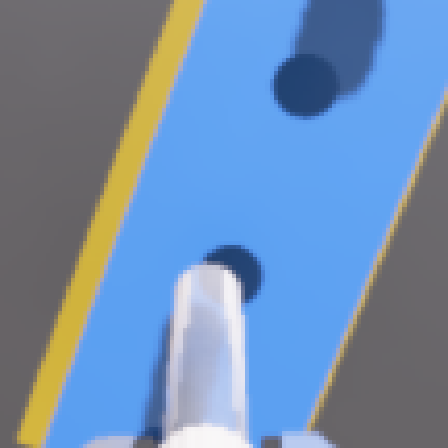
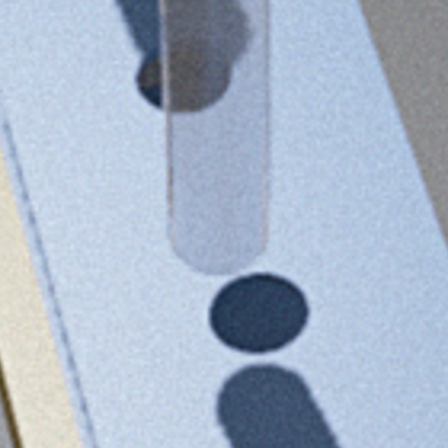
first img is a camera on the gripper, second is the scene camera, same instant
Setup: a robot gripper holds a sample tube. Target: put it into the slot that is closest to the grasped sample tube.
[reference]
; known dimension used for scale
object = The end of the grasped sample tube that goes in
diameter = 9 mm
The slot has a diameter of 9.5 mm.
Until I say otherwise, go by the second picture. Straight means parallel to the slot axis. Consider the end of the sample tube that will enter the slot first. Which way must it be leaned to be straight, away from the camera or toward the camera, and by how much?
Toward the camera, 2°
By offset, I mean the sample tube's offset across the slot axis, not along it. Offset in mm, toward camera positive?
0.8 mm
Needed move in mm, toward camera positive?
-0.8 mm
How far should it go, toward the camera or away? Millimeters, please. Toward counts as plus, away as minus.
-0.8 mm
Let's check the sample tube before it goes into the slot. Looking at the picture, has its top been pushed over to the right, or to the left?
Right
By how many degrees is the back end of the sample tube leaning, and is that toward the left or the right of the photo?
4°, toward the right.
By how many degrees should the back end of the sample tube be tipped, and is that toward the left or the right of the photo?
4°, toward the left.
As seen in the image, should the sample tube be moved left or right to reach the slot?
Right
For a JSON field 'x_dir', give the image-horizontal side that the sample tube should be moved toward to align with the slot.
right
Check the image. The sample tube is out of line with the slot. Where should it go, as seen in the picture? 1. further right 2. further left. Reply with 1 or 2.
1
